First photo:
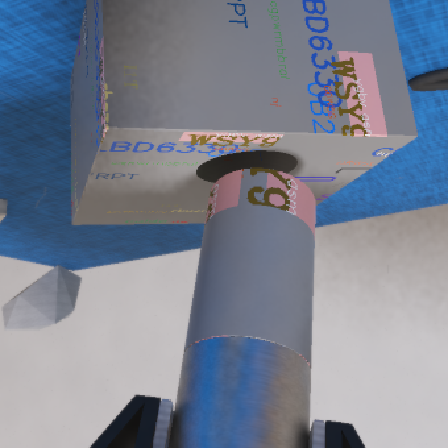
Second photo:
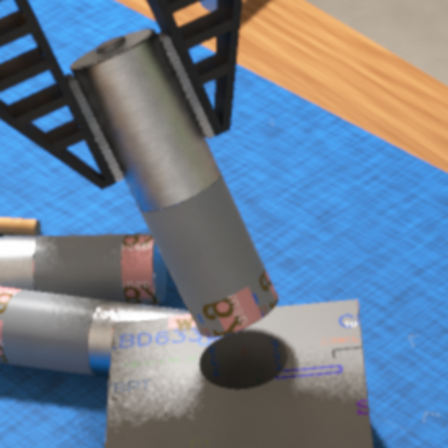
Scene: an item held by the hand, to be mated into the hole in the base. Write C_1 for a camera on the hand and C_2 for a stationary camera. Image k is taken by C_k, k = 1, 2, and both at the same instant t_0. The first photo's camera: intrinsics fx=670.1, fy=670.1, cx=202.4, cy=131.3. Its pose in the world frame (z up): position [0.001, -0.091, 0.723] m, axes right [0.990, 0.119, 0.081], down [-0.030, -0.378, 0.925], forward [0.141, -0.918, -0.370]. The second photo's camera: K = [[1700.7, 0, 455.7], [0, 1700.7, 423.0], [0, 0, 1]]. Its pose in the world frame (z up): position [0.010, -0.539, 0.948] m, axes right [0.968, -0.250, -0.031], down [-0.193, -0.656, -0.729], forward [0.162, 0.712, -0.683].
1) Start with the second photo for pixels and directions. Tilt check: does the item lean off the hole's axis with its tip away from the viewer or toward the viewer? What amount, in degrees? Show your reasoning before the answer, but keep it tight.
If it were straight, the item would be seen about 51° from end-on
It's seen about 71° from end-on
Its back end leans 71 - 51 = 20° away from the viewer, so its tip points toward the viewer
=> Toward, 20°
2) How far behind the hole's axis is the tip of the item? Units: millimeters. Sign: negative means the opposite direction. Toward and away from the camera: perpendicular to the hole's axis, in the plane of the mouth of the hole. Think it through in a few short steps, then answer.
The second photo: tip at [239, 315], hole at [243, 359]
The first photo: tip at [262, 200], hole at [246, 168]
Let g be the gap along the axis, d the offset away from the second photo's camera, and s the offset to the right in the second photo
s ≈ 0.7 mm
In the second photo it looks 10.6 mm out along the axis: 0.76 g + 0.65 d = 10.6
In the first photo it looks 6.7 mm out along the axis: 0.95 g - 0.3 d + 0.09 s = 6.7
Solving: g = 8.9 mm, d = 5.9 mm
=> 5.9
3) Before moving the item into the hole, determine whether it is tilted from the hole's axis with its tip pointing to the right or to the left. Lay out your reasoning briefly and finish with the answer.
Tip at [239, 315]
50 mm back along its center line: [150, 128]
If it were straight, that would be at [212, 141]
The difference has a component of 60.9 px to the left
At about 4.48 px/mm, that's 60.9 / 4.48 = 13.6 mm
Its back end leans asin(13.6 / 50) = 16° that way, so its tip points to the right
=> Right
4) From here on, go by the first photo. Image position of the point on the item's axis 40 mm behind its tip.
[243, 401]
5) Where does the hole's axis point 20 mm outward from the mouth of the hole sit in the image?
[257, 262]
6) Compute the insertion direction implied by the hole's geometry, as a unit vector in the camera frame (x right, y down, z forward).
[-0.08, -0.93, 0.37]
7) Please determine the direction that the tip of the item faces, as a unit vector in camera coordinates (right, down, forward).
[0.14, -0.72, 0.68]
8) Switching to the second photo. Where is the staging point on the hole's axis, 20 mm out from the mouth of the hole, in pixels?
[233, 295]
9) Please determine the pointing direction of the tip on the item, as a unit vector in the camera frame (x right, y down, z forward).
[0.35, 0.83, 0.43]
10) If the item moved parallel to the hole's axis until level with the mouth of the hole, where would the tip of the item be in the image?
[243, 344]
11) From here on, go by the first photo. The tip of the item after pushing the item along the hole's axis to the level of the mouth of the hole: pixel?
[257, 158]
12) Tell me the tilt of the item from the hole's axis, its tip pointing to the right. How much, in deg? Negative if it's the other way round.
10
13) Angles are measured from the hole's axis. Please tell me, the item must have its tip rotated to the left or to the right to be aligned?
To the left.
